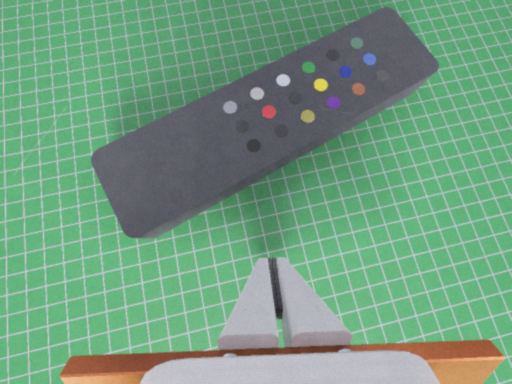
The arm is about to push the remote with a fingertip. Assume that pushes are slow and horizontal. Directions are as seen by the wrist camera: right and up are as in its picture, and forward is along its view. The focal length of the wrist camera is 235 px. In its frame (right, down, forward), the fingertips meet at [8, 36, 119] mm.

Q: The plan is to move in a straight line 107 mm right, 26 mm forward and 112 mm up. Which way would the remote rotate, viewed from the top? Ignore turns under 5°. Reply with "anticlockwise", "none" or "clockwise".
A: none

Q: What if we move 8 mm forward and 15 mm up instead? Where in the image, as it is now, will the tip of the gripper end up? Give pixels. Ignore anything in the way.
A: [270, 230]
